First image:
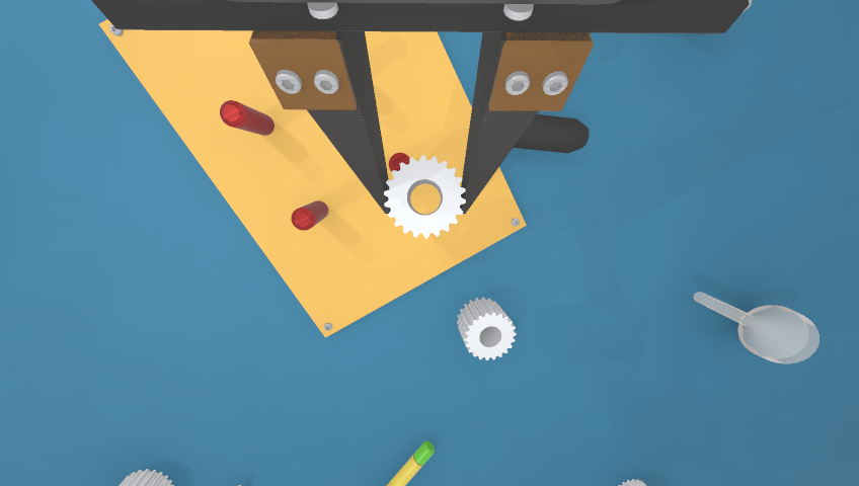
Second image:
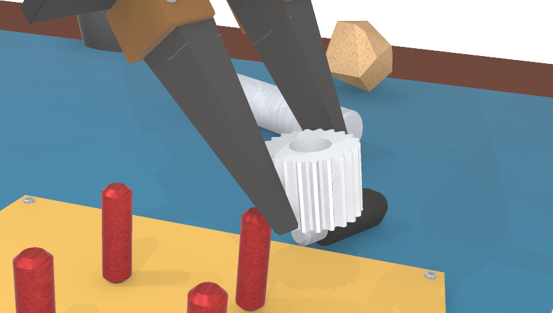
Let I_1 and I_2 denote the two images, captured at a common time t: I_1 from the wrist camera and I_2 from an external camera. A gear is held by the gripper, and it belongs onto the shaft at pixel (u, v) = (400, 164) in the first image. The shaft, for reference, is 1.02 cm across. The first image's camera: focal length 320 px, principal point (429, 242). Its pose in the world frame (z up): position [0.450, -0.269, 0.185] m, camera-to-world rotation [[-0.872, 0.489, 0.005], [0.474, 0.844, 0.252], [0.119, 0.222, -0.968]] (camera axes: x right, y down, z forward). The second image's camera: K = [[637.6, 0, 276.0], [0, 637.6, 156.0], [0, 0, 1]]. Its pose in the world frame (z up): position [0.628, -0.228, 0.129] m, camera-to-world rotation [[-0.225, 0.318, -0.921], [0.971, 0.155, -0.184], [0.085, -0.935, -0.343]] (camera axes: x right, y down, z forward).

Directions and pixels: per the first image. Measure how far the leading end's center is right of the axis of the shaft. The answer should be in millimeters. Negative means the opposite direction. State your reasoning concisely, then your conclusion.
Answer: Leading end at (425, 199), shaft at (400, 164)
Gap along the axis ≈ 2.7 mm
Pushed straight on, it lands at (424, 198)
Its miss has a component of 23.9 px right
Scale that way ≈ 2.26 px/mm
Offset = 23.9 / 2.26 = 10.6 mm
Answer: 10.6
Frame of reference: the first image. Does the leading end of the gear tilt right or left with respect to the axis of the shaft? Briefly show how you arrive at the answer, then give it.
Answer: Leading end at (425, 199)
20 mm back along its center line: (424, 197)
If it were straight, that would be at (431, 203)
The difference has a component of 6.1 px left
At about 2.61 px/mm, that's 6.1 / 2.61 = 2.3 mm
Its back end leans asin(2.3 / 20) = 7° that way, so its leading end points right
Answer: Right
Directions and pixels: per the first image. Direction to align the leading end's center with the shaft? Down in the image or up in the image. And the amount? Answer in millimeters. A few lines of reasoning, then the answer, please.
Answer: Leading end at (425, 199), shaft at (400, 164)
Gap along the axis ≈ 2.7 mm
Pushed straight on, it lands at (424, 198)
Its miss has a component of 34.1 px down in the image
Scale that way ≈ 2.3 px/mm
Offset = 34.1 / 2.3 = 14.8 mm
Answer: 14.8 mm up
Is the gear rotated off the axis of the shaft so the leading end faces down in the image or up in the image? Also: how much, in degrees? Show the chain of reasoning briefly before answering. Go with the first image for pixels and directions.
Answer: Leading end at (425, 199)
20 mm back along its center line: (424, 197)
If it were straight, that would be at (431, 203)
The difference has a component of 6.1 px up in the image
At about 2.64 px/mm, that's 6.1 / 2.64 = 2.3 mm
Its back end leans asin(2.3 / 20) = 7° that way, so its leading end points down in the image
Answer: 7 degrees down
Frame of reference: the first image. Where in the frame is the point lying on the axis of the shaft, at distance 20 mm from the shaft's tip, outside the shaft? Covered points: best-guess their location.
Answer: (402, 163)
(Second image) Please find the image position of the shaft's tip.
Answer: (257, 211)
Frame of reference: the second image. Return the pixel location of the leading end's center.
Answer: (314, 210)
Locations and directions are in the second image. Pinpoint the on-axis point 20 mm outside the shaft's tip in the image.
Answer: (262, 153)
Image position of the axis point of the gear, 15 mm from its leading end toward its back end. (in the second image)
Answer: (311, 167)
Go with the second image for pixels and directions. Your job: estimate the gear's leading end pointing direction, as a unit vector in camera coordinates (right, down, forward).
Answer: [0.08, 0.93, 0.35]
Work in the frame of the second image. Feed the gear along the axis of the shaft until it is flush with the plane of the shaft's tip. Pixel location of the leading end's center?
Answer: (313, 218)
